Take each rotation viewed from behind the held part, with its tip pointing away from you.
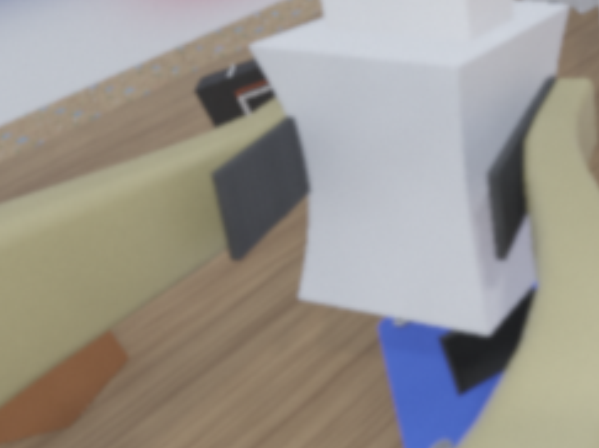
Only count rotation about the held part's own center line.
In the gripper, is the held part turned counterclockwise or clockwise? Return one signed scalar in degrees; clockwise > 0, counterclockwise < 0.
16

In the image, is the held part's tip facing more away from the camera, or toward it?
Away
